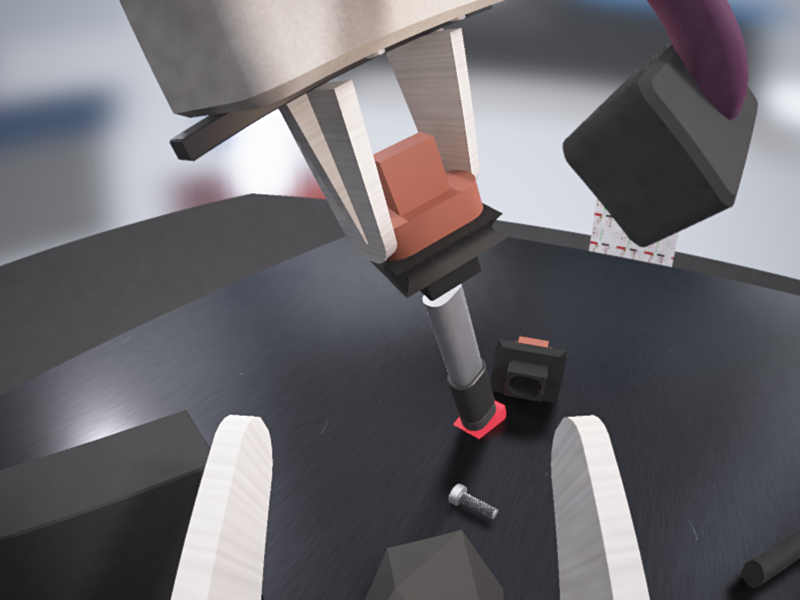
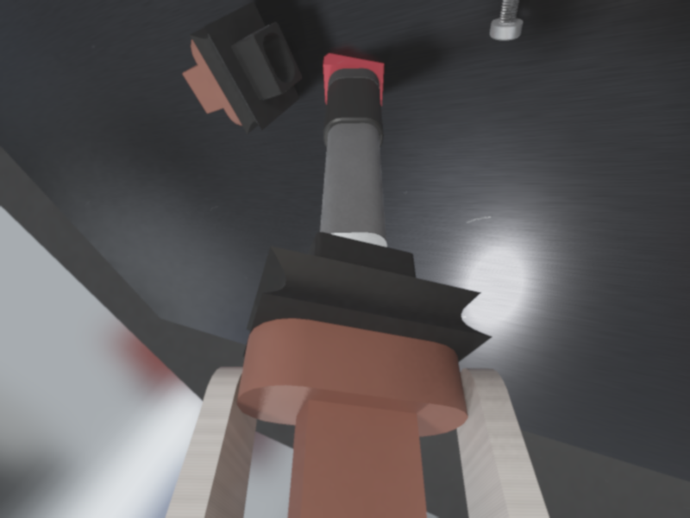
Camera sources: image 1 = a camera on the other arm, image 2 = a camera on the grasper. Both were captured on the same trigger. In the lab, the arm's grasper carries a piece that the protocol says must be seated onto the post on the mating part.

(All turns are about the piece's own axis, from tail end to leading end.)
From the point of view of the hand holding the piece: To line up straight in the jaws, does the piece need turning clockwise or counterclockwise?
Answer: counterclockwise
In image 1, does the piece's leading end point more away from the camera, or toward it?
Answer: away
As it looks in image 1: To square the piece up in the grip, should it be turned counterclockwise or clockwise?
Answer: counterclockwise
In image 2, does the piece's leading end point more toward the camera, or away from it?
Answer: away
